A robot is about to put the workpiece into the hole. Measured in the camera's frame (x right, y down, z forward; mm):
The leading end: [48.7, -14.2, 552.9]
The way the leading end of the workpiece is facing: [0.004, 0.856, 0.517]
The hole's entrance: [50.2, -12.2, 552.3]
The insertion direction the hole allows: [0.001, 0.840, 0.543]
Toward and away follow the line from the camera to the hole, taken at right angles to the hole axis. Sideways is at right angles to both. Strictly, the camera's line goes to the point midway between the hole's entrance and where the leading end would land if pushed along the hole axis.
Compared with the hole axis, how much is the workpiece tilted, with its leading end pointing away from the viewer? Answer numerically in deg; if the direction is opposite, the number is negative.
-1.7
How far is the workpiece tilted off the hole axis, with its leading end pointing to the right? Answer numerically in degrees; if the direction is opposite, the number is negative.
0.4
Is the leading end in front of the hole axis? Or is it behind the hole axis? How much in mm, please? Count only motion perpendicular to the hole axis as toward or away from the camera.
1.4 mm behind
